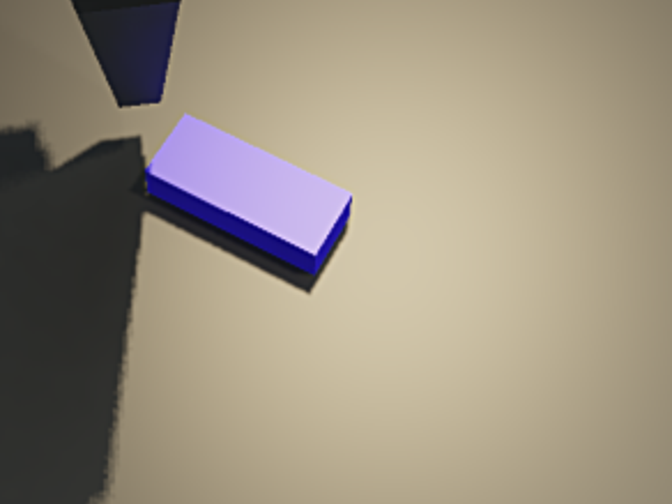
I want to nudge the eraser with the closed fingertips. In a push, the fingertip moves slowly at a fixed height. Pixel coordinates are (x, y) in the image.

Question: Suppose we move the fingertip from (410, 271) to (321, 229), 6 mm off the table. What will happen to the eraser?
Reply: It slides along with almost no turn.
